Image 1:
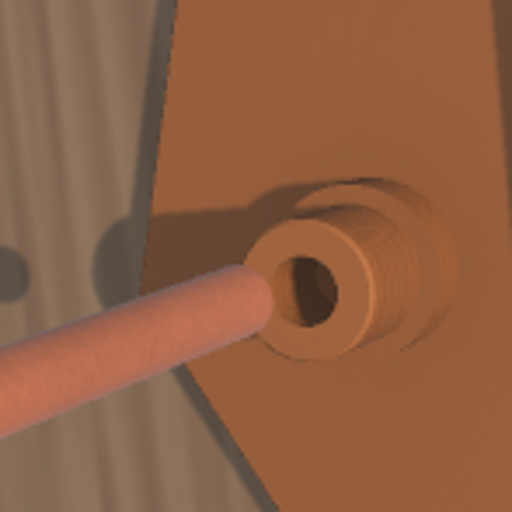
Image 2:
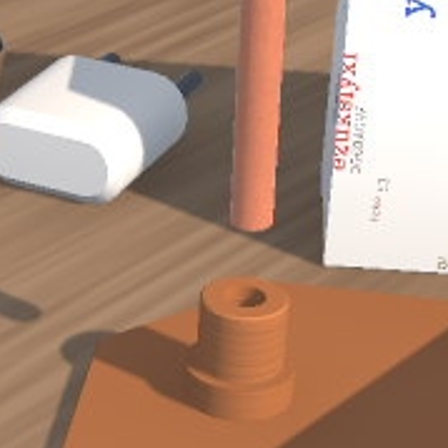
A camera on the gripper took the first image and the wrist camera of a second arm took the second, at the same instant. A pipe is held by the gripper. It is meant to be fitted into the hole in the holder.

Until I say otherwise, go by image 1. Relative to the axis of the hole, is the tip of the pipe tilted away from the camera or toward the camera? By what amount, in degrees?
1 degree toward
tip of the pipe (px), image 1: (239, 300)
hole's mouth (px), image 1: (303, 291)
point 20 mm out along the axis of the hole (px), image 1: (212, 326)
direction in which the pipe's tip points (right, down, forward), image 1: [0.60, -0.17, 0.78]
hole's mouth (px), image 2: (244, 296)
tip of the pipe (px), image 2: (251, 221)
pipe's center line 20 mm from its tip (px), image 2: (257, 102)
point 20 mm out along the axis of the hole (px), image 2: (253, 183)
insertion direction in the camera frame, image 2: [-0.05, 0.84, 0.54]
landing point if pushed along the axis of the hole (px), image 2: (245, 292)
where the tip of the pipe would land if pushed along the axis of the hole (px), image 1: (296, 279)
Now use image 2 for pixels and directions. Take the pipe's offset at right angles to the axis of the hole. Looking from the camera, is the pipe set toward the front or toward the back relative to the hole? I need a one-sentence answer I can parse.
It is set toward the back.
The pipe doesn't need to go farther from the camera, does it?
No, it doesn't.
